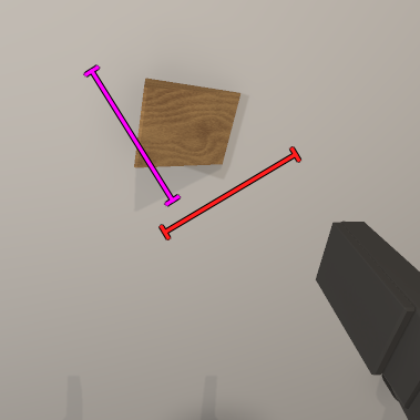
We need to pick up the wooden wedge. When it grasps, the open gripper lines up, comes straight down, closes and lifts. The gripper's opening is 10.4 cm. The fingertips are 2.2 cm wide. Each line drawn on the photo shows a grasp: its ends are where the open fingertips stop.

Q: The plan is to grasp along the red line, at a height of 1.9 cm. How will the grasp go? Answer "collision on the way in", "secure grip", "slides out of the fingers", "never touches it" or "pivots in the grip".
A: never touches it
